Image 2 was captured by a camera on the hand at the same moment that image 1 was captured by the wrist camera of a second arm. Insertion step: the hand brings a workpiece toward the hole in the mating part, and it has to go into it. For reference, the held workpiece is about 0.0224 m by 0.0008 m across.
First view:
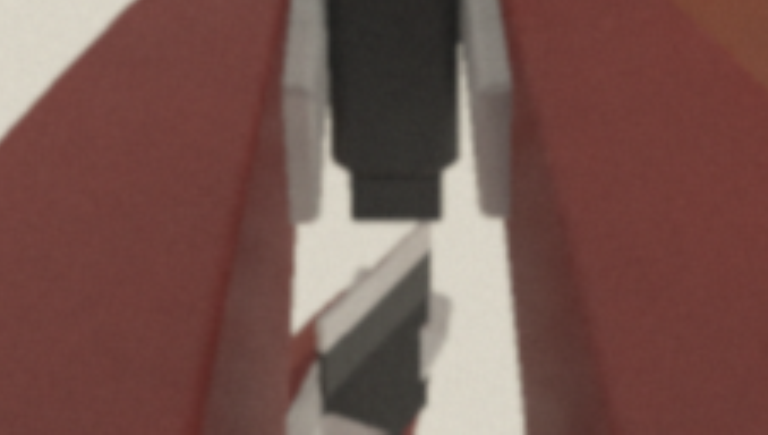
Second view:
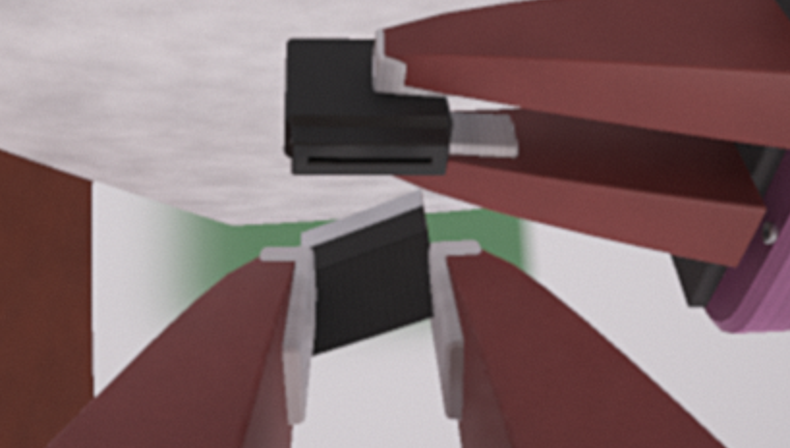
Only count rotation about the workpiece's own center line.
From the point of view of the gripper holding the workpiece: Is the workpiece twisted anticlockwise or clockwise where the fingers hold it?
Anticlockwise
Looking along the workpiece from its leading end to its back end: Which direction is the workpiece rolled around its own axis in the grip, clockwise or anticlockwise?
Clockwise
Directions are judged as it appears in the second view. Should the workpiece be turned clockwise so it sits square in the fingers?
Yes
